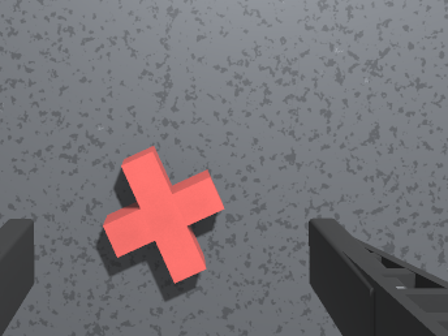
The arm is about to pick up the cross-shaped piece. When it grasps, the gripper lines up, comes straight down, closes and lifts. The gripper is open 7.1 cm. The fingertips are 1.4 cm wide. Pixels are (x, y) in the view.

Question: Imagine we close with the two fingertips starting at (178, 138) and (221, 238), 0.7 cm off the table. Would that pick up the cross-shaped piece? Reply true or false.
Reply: true
